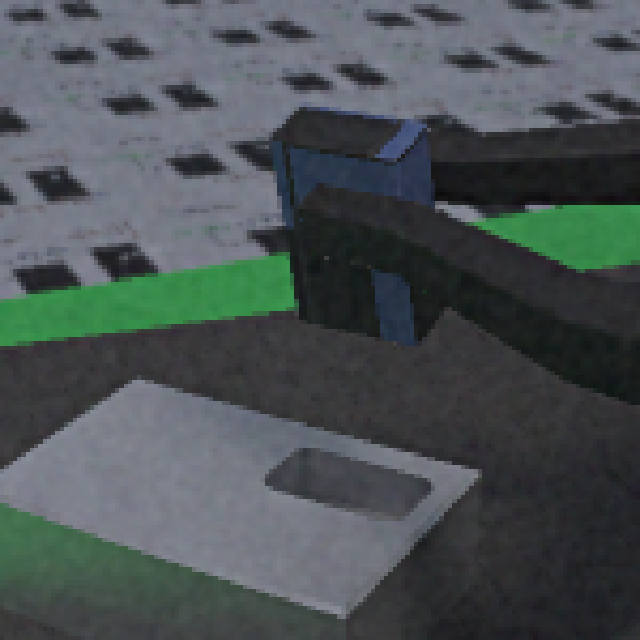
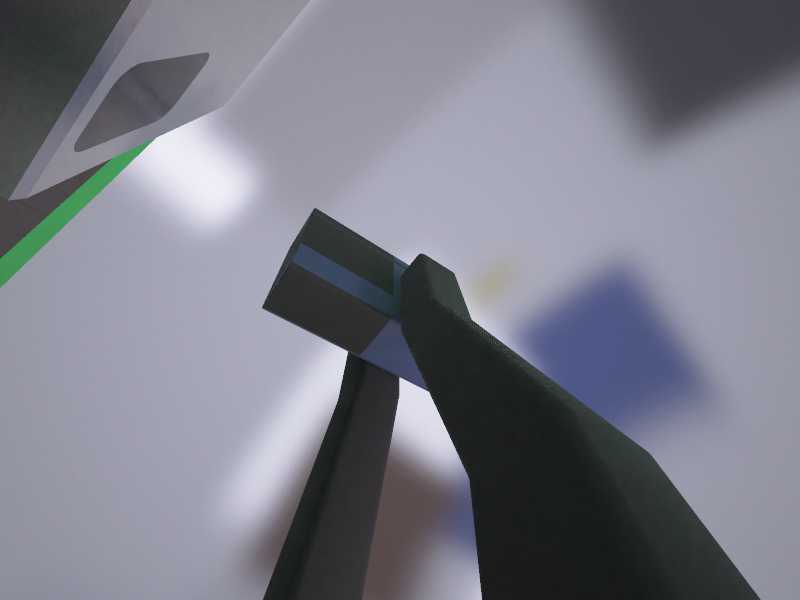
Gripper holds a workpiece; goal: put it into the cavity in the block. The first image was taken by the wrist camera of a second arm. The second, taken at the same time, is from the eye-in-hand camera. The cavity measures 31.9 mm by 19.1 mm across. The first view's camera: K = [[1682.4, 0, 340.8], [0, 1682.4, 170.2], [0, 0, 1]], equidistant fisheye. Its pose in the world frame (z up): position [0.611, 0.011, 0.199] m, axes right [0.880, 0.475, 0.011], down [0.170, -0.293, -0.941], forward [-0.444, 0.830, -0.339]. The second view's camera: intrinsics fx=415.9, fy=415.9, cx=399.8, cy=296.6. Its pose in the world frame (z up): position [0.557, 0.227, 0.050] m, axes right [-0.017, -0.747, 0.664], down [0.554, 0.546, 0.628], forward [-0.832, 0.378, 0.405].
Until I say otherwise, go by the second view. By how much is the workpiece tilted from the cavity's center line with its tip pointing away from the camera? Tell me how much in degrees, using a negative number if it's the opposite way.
+5
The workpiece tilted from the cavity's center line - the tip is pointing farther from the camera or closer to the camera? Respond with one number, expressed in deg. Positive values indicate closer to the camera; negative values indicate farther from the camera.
-5
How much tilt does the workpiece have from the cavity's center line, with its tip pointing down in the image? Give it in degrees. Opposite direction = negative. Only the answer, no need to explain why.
+12
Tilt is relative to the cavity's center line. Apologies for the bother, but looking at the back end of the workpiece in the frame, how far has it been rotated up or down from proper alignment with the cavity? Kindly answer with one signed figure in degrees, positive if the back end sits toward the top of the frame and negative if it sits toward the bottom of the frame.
+12°
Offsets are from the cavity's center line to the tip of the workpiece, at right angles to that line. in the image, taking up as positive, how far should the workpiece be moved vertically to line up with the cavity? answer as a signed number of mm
+5 mm
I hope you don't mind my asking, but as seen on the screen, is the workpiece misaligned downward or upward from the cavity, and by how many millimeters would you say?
Downward, 5 mm
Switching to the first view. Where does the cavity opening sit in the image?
(348, 483)
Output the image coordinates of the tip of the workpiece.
(371, 314)
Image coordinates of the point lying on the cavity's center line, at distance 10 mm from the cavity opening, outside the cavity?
(348, 440)
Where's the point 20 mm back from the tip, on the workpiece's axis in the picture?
(360, 227)
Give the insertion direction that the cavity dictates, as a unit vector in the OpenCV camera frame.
[-0.01, 0.94, 0.34]
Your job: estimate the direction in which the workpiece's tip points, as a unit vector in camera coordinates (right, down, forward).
[0.12, 0.85, 0.51]
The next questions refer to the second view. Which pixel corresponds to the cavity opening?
(149, 97)
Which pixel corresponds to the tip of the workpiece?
(290, 253)
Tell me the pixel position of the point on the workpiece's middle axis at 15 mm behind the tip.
(350, 287)
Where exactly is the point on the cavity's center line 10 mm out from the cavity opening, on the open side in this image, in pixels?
(198, 141)
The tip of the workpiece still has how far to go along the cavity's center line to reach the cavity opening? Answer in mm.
37 mm
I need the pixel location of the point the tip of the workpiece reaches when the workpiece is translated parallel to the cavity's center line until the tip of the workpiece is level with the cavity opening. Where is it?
(131, 115)
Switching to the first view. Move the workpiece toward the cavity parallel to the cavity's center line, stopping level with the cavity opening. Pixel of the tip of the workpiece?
(368, 478)
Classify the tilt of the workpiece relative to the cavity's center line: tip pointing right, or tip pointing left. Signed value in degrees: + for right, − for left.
+7
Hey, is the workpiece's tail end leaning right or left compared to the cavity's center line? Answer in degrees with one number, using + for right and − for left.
-7
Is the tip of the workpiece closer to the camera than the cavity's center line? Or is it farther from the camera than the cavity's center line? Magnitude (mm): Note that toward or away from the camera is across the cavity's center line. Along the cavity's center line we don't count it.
2 mm farther
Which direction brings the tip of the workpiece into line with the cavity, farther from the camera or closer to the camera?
closer
